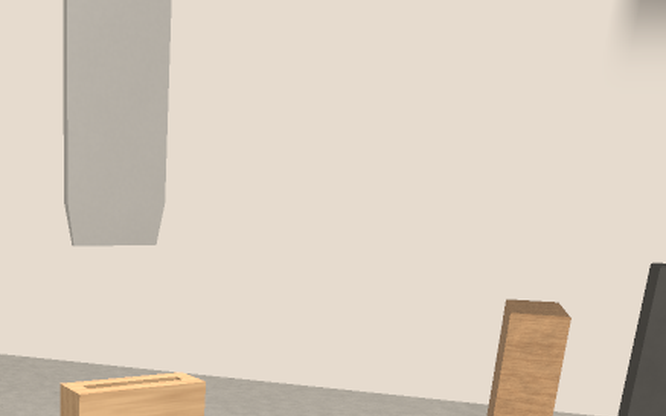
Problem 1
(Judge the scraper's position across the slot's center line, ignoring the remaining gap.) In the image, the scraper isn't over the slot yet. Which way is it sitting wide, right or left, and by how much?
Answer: Left, 4.3 mm

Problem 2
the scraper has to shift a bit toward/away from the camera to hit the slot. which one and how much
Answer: away, 3.8 mm

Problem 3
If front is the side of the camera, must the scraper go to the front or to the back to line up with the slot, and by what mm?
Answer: To the back, 3.8 mm.
